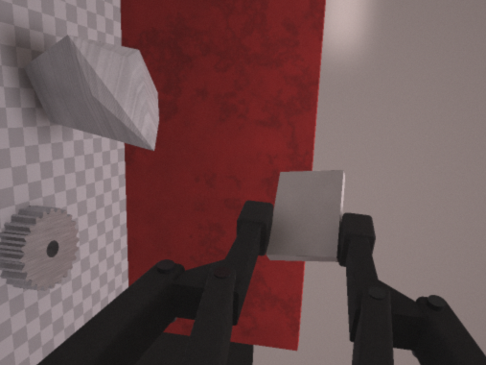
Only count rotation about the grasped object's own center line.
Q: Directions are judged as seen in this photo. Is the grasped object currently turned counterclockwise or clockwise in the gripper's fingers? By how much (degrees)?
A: counterclockwise, 15.4°
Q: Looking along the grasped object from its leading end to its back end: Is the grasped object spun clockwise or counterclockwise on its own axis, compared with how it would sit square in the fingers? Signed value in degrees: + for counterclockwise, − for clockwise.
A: -15.4
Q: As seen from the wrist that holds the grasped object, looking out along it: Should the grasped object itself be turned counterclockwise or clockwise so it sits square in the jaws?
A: clockwise
